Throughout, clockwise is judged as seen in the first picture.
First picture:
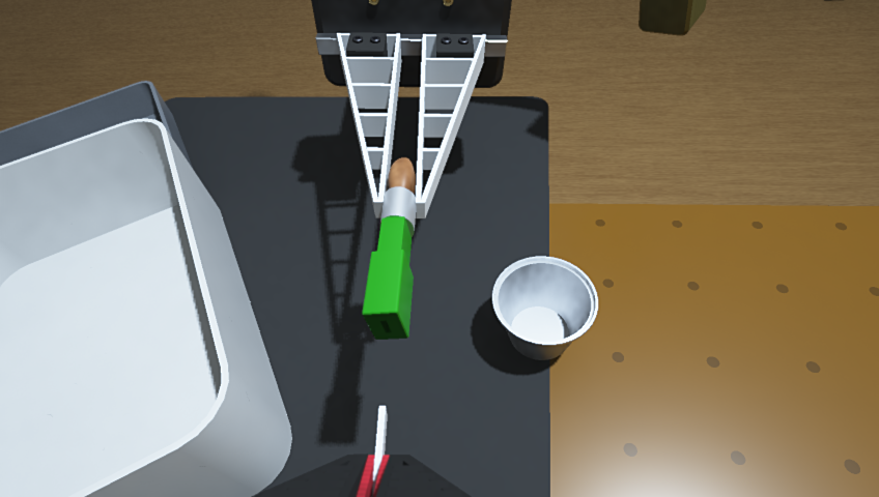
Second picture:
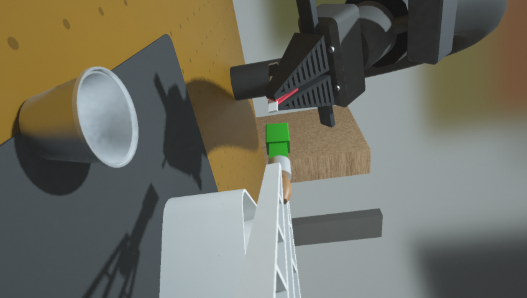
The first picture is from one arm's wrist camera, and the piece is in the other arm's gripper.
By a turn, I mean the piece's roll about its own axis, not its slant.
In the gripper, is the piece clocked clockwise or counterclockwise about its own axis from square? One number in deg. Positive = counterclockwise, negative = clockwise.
10

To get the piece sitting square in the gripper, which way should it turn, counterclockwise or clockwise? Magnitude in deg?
10 degrees clockwise
